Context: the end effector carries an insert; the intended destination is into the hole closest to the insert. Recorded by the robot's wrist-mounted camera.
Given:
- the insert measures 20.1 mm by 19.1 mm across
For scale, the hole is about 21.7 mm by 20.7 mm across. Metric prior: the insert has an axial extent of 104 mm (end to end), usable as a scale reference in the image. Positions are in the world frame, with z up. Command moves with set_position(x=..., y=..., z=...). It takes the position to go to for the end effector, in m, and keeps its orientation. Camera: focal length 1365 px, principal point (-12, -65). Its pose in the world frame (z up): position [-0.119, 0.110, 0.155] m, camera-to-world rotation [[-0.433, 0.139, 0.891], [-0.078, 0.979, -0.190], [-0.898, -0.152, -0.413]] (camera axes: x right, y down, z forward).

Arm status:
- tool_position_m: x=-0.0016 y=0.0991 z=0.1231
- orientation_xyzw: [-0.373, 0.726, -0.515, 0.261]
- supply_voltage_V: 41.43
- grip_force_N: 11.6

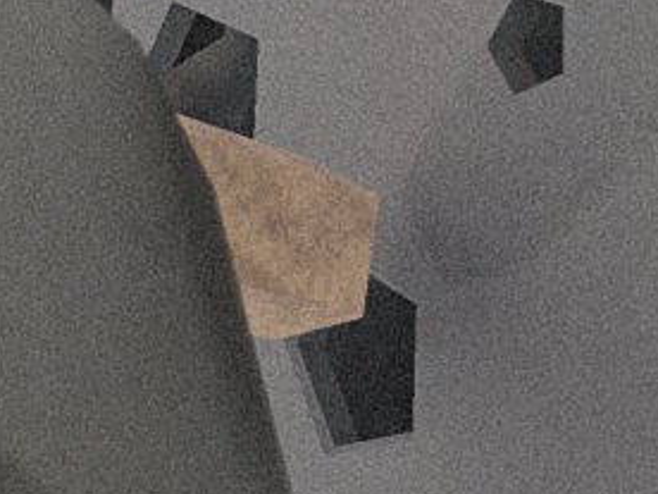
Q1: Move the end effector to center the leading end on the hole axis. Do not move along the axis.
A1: set_position(x=0.0071, y=0.1108, z=0.1231)
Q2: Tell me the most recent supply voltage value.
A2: 41.43 V
